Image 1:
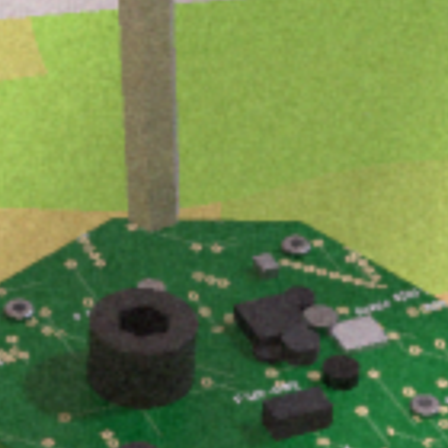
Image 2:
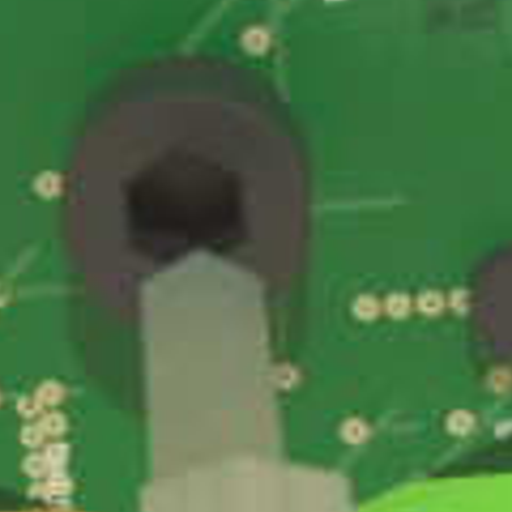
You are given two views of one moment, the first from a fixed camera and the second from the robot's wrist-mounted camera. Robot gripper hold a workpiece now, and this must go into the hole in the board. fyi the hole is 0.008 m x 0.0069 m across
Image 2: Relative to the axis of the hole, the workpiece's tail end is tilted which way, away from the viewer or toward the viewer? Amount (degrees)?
Away, 5°
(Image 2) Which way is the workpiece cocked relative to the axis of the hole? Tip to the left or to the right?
Left
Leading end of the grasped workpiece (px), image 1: (154, 216)
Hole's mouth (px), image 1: (143, 318)
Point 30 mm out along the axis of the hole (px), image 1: (153, 142)
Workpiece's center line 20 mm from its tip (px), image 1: (149, 101)
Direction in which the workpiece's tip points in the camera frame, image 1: [0.00, 0.73, 0.68]
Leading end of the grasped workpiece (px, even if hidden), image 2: (202, 309)
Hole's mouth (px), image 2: (184, 217)
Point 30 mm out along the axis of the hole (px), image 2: (168, 376)
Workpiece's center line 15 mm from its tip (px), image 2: (212, 423)
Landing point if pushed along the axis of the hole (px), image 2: (209, 215)
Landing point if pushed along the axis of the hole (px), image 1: (148, 324)
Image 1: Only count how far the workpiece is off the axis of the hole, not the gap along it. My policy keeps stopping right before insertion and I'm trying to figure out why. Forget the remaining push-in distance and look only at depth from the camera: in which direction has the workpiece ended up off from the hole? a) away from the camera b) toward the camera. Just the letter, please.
b
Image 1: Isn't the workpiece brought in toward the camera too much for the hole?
Yes
